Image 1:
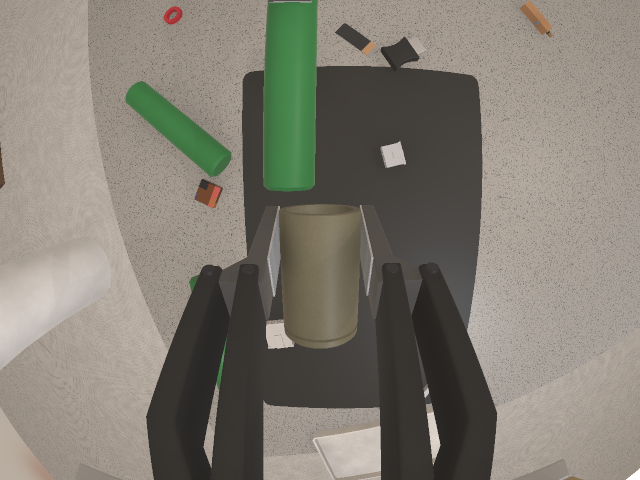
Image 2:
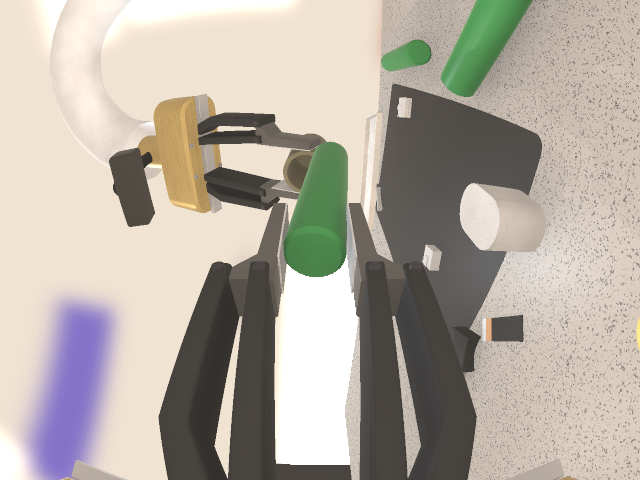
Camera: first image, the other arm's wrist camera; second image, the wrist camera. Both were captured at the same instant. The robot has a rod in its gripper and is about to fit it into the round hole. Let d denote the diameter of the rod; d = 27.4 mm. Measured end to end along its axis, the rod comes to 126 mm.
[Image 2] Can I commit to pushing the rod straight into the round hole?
No. Tilt the rod's rear end 3° to the right, pivoting on its tip. Move the rod 17.9 mm to the left and 18.7 mm away from the viewer. Then slide it straight in.
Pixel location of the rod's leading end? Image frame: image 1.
(289, 188)
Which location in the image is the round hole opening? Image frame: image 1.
(319, 208)
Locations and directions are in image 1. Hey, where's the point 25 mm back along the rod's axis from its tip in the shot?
(289, 141)
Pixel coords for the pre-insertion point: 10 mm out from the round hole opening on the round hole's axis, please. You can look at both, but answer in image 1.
(319, 187)
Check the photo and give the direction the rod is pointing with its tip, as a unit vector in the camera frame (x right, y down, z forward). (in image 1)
[-0.01, 0.96, 0.29]
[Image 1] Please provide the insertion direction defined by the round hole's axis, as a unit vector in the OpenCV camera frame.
[0.01, 0.97, 0.24]
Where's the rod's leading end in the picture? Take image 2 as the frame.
(330, 157)
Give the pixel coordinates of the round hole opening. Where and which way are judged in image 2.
(305, 173)
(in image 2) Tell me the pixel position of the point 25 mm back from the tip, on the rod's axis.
(328, 169)
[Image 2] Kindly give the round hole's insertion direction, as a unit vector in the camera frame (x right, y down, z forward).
[0.04, -0.55, 0.84]
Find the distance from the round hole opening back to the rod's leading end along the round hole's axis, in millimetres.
8.4 mm
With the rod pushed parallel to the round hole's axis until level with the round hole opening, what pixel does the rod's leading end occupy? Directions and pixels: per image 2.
(330, 154)
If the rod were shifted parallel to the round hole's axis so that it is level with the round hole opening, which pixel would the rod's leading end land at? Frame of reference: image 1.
(289, 204)
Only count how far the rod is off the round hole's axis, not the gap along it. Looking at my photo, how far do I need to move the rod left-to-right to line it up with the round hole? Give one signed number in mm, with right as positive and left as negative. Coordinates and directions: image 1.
+15.2 mm
